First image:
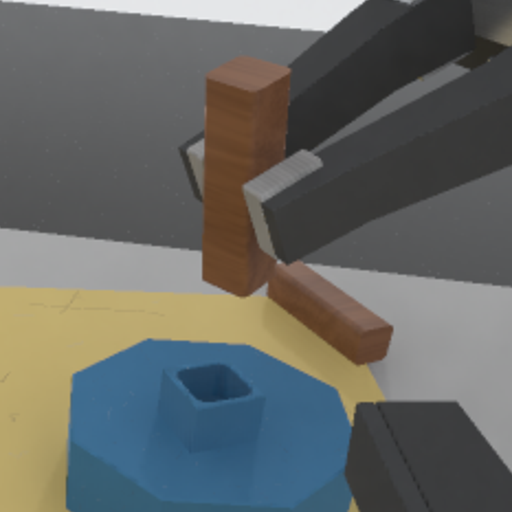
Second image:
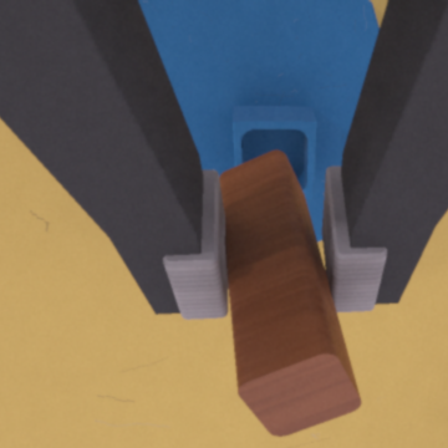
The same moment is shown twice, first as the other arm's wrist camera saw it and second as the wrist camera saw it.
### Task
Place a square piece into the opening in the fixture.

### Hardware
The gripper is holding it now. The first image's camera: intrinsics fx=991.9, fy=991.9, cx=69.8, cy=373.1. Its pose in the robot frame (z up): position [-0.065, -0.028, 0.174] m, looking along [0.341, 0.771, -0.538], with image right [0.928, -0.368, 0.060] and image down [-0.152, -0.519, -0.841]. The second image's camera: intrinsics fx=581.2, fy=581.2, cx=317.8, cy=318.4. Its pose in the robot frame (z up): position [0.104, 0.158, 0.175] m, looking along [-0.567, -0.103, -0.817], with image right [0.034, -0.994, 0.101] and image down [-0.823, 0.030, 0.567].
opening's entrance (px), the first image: (213,381)
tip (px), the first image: (238,276)
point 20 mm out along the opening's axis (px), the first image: (225,313)
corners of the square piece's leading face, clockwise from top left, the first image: (198,278), (233,253), (279,273), (244,299)
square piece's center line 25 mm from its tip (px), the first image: (242,185)
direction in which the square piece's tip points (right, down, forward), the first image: [0.07, 0.76, 0.64]
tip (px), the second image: (263,190)
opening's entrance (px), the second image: (275,162)
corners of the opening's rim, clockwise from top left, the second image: (240,129), (308,130), (307,193), (243,194)
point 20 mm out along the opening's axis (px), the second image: (279,195)
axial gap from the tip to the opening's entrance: 27.8 mm
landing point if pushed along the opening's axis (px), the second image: (260,144)
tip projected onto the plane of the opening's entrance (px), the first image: (222,371)
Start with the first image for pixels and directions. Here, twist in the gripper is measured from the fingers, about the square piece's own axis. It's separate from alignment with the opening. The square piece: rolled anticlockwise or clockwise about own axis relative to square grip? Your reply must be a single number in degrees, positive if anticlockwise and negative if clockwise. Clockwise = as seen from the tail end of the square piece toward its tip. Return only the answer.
+21.3
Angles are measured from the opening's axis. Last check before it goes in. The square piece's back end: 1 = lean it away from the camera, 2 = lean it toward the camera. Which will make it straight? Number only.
1
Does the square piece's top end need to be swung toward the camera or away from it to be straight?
The top end needs to be swung away from the camera.
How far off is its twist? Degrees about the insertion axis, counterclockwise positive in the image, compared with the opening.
+23.6
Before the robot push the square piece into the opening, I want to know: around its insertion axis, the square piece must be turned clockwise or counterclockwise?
Clockwise
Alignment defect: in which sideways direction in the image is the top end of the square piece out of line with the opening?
Left
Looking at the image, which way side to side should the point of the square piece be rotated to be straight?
Left
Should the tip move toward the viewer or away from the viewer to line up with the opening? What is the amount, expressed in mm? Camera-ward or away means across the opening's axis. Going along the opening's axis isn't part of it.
5.4 mm toward
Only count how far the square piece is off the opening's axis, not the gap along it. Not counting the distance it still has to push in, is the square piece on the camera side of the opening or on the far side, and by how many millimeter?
On the far side, 5.4 mm.
